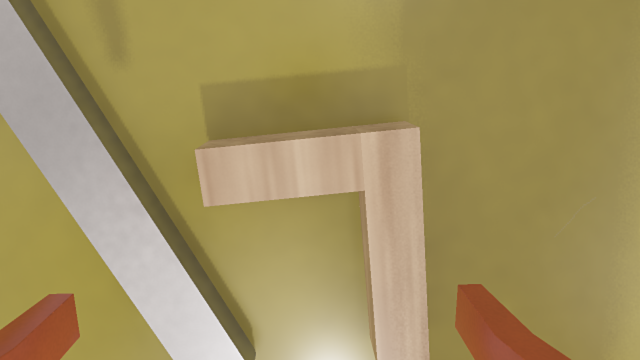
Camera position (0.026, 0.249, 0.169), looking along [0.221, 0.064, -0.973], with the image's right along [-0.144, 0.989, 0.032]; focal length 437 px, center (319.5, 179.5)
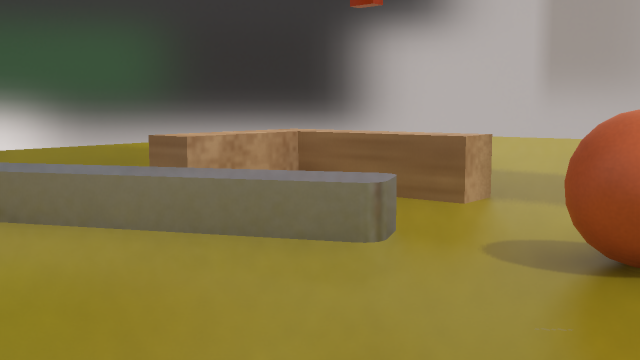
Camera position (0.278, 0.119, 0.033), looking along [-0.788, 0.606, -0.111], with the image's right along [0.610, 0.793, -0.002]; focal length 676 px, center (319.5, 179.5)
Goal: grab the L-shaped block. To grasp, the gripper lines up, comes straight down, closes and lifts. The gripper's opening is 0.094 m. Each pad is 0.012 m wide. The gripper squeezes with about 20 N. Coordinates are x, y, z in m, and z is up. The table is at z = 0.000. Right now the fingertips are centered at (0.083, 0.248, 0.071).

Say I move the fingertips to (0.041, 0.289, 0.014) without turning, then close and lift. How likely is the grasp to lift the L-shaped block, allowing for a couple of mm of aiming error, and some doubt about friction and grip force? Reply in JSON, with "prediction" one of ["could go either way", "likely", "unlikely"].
{"prediction": "unlikely"}
